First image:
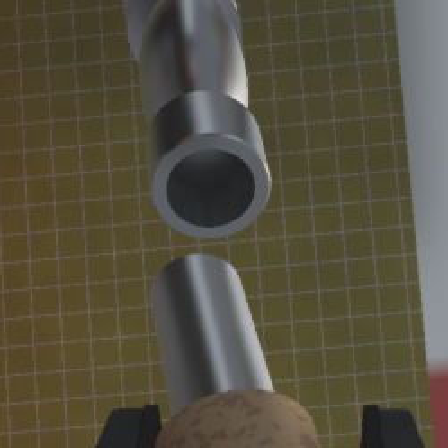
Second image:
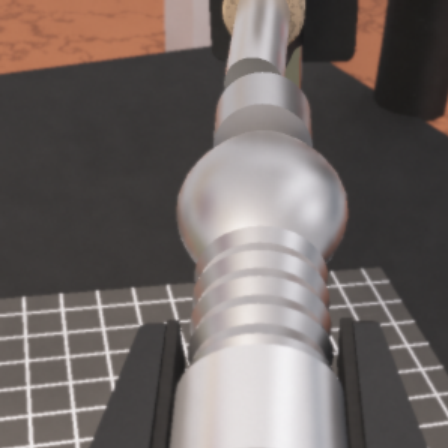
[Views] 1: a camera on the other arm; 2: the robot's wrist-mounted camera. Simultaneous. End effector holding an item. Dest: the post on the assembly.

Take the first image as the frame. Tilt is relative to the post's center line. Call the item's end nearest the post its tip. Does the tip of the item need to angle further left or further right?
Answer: Further right
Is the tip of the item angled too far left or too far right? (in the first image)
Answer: Too far left
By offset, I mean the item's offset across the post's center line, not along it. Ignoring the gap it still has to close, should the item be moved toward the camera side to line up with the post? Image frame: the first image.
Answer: No
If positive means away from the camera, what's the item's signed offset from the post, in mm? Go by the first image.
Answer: -2 mm
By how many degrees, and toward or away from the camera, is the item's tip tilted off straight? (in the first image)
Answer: 2.9 degrees, away from the camera.
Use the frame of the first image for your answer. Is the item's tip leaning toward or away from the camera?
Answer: It's leaning away from the camera.
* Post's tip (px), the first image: (195, 293)
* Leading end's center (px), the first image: (210, 189)
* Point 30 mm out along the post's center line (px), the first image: (164, 168)
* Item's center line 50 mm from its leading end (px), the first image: (181, 13)
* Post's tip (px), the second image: (254, 85)
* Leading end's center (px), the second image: (263, 117)
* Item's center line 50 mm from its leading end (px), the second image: (260, 316)
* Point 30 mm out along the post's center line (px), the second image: (241, 184)
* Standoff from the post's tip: 18 mm
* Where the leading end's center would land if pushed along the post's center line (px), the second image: (269, 61)
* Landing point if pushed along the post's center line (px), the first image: (234, 267)
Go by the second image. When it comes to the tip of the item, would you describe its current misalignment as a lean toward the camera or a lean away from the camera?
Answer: Away
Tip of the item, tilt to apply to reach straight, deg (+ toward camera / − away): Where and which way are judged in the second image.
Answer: 4.2°
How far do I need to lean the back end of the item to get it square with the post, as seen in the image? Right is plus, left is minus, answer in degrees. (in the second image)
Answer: -2.9°
